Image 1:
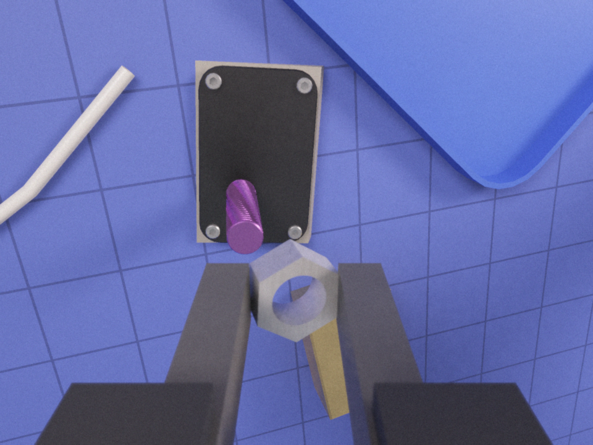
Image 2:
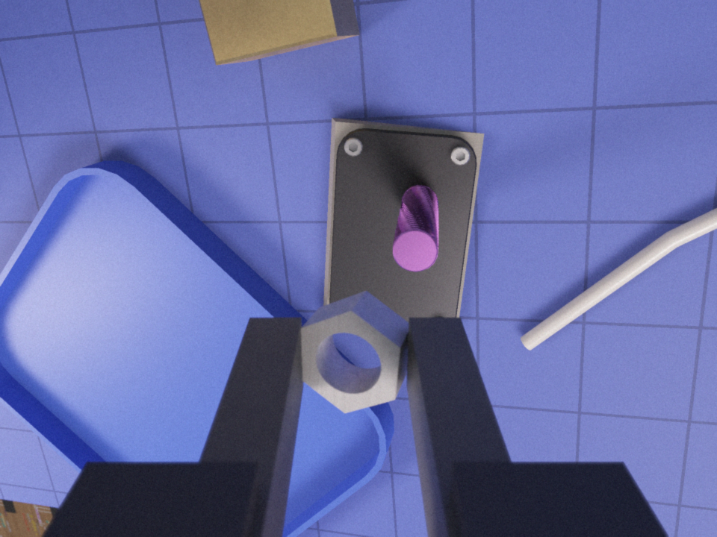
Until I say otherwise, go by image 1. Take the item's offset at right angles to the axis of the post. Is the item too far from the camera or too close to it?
Too close to the camera, by 4.0 mm.
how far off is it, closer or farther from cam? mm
closer, 4.0 mm
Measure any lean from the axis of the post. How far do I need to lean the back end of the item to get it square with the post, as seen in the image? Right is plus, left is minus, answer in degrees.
-10°
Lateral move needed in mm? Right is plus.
-9.5 mm
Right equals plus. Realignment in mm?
-9.5 mm
